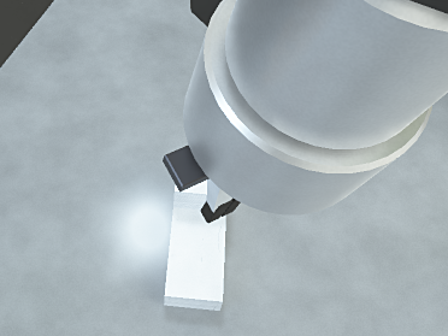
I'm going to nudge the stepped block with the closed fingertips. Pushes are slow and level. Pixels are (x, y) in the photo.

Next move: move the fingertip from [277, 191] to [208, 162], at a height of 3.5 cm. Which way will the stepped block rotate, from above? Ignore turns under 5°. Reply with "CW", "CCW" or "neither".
CCW

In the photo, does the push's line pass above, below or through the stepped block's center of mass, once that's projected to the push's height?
Above it

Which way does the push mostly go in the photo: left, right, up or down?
left
